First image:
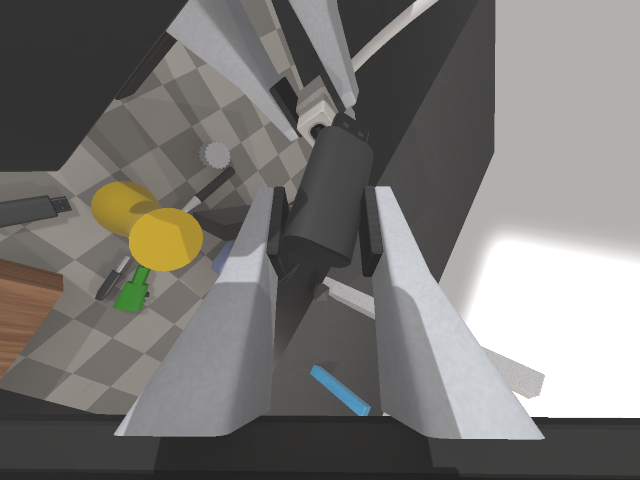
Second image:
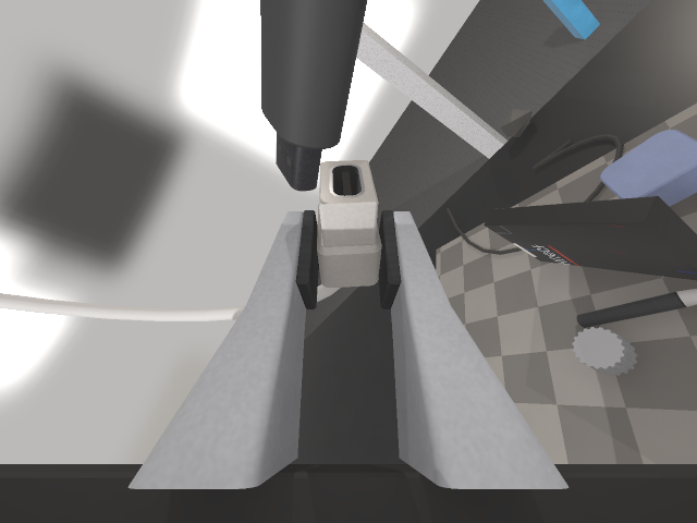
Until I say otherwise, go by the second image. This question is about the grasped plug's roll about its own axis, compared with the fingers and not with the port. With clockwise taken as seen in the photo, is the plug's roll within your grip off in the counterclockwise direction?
No

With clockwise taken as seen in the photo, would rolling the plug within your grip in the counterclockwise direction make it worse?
No

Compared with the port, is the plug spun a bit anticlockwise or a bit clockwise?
anticlockwise

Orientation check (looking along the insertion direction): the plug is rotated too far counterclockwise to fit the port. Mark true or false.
True

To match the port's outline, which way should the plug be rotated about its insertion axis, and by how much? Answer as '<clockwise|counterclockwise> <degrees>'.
clockwise 25

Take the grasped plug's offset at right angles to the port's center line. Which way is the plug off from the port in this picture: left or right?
left

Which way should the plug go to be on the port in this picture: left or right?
right

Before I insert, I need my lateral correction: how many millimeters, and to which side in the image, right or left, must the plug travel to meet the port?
10 mm, right

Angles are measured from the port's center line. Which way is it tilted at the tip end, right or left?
left
